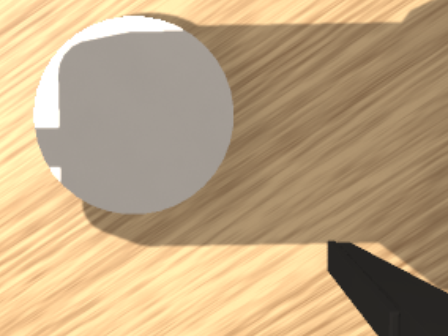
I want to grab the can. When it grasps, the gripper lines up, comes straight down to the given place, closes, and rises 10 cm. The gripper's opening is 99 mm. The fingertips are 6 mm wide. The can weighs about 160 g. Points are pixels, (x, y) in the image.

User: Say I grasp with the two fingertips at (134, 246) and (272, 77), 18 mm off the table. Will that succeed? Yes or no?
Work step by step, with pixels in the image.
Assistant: Way in: clear.
The fingers overlap it by 17 mm from their tips.
They meet a corner or a slope.
That's too steep for friction to hold.
Answer: No
